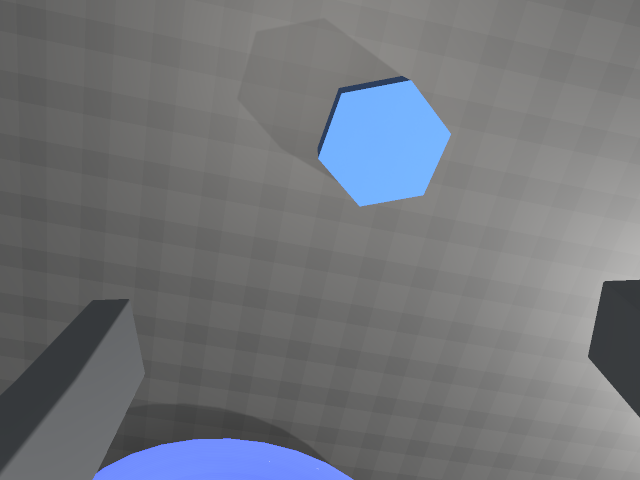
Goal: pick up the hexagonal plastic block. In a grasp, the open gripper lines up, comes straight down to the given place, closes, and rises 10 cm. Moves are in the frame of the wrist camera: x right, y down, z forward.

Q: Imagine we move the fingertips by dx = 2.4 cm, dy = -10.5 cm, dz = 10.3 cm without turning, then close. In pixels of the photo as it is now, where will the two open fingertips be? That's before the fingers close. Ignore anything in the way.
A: (281, 43) and (518, 35)

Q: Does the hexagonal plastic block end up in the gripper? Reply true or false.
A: false

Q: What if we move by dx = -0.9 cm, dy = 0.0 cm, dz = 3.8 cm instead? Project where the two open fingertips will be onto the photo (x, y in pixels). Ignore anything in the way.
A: (155, 312) and (495, 300)
